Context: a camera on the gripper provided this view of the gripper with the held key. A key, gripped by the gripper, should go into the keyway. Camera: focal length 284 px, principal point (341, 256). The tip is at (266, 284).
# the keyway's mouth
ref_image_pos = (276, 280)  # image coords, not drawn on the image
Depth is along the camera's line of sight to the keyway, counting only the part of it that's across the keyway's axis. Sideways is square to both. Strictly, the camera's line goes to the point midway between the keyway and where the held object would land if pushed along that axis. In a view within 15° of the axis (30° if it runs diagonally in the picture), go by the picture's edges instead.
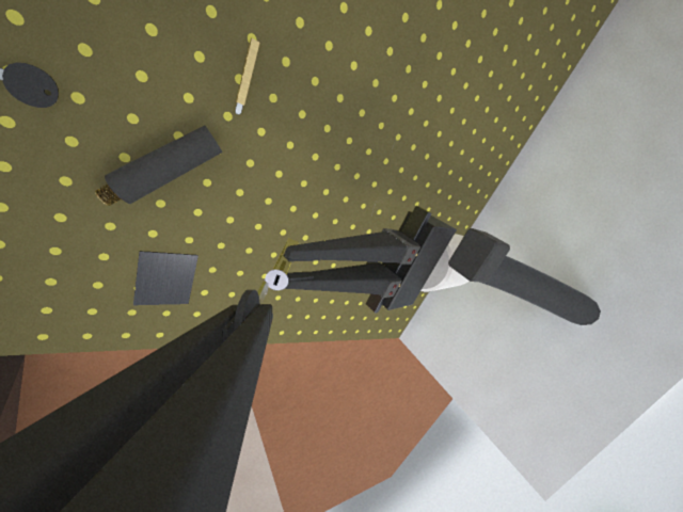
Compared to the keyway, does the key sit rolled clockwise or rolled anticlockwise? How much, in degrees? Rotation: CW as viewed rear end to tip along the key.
19 deg anticlockwise
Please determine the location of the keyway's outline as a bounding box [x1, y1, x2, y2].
[272, 274, 280, 286]
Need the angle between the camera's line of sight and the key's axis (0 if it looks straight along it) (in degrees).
33
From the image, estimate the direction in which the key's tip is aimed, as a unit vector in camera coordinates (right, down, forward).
[0.00, -0.41, 0.91]
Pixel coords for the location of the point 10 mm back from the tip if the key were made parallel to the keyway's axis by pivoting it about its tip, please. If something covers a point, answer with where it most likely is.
(261, 294)
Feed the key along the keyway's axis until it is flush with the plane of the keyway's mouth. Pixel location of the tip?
(269, 277)
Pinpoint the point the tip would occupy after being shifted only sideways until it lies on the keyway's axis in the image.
(273, 287)
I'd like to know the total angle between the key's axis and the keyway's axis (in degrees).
0
